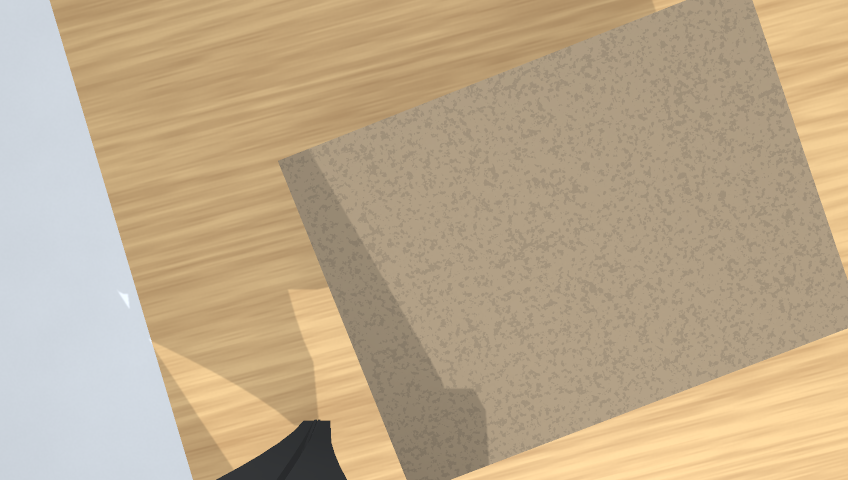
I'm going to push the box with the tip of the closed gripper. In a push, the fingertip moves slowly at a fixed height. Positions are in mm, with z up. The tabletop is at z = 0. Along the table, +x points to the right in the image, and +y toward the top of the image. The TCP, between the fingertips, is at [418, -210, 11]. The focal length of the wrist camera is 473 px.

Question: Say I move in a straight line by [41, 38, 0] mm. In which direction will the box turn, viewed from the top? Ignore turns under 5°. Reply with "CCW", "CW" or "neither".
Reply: neither
